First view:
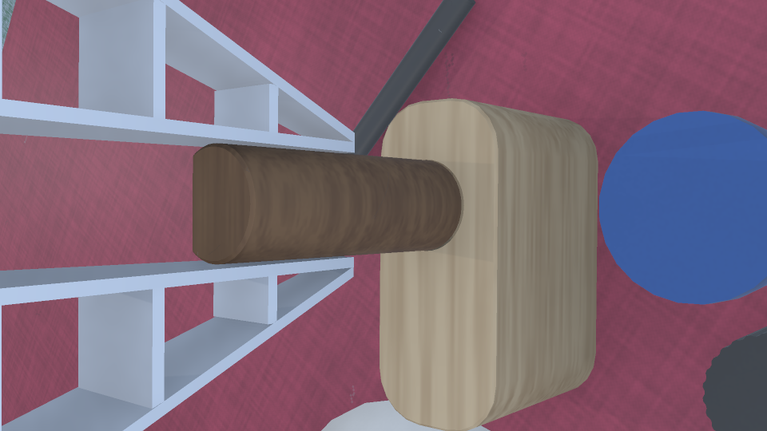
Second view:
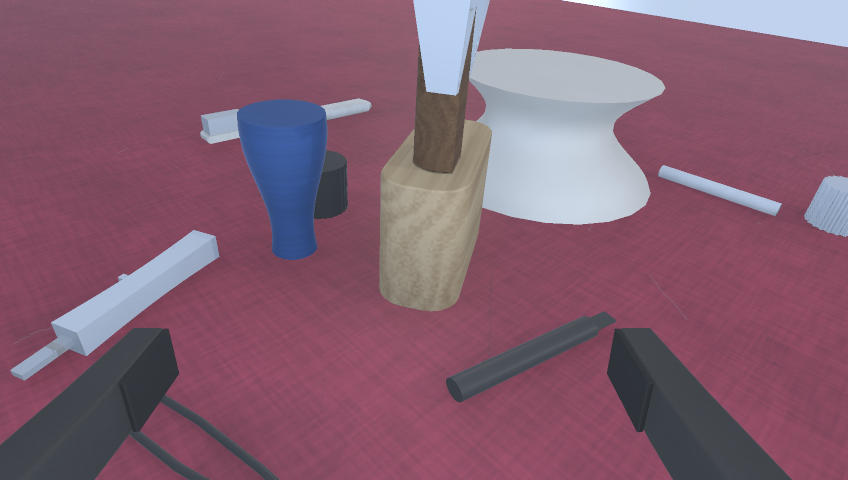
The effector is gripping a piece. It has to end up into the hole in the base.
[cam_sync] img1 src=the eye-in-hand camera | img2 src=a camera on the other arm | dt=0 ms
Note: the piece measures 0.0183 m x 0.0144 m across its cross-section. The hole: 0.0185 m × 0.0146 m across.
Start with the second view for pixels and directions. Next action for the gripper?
It's lined up and straight, so push it straight in.
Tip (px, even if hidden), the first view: (425, 205)
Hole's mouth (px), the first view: (425, 205)
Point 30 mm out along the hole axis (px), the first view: (323, 204)
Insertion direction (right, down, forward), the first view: [0.63, -0.01, 0.77]
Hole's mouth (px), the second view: (441, 162)
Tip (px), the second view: (441, 161)
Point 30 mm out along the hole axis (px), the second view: (448, 67)
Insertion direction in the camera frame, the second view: [-0.06, 0.84, 0.53]
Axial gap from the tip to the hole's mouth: 0.2 mm
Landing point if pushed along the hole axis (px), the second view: (441, 162)
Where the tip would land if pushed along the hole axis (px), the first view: (425, 205)
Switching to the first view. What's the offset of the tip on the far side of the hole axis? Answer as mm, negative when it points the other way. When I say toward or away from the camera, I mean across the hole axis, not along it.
0.0
